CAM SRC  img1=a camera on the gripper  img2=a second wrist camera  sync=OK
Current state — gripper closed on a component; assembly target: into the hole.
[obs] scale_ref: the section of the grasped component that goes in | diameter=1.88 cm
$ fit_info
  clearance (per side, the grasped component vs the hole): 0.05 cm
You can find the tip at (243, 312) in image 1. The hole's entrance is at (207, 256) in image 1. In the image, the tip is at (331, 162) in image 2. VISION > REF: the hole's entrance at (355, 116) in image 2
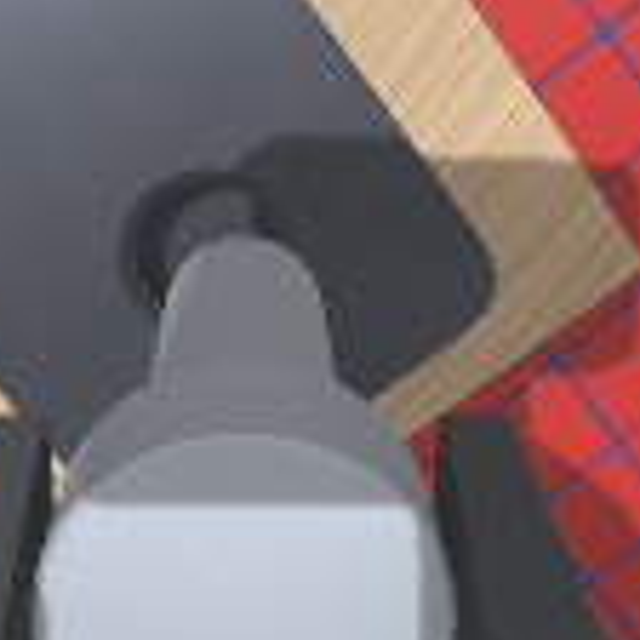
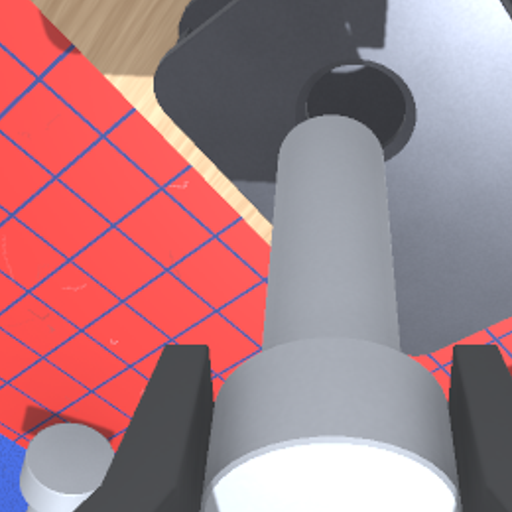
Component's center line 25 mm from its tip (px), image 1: (243, 384)
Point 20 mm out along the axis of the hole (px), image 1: (213, 300)
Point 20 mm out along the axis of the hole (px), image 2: (351, 171)
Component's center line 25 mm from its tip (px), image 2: (331, 249)
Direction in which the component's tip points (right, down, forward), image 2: [0.00, -0.68, 0.73]
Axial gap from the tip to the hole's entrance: 19.8 mm
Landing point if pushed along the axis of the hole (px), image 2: (337, 107)
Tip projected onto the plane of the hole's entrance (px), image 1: (234, 268)

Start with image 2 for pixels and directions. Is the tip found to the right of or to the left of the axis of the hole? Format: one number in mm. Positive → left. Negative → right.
3.7

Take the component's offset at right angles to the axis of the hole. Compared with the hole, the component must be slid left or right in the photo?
Right

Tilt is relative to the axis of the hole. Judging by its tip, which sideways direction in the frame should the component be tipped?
Right

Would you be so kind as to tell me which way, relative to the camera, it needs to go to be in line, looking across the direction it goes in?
Away from the camera

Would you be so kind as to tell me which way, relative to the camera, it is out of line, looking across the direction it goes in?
Toward the camera
